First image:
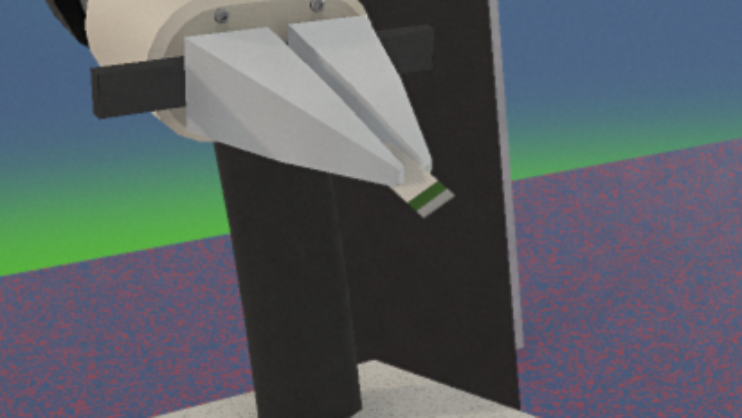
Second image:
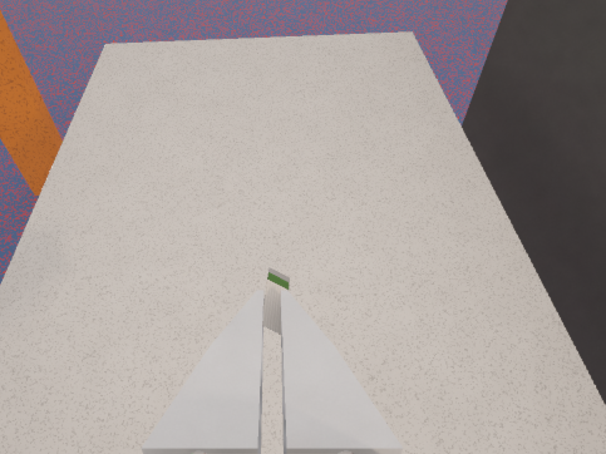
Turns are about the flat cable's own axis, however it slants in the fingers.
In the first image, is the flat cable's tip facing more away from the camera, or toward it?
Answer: Toward
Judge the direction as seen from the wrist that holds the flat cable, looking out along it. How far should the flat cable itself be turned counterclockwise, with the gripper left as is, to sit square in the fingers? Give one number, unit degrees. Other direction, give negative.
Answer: +30
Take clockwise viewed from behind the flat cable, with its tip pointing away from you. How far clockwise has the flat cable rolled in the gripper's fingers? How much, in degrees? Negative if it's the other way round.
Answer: +30
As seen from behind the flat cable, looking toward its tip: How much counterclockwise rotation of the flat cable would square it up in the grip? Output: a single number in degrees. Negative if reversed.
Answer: +30
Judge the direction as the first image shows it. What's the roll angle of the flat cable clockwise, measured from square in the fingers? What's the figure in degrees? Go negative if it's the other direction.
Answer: -30
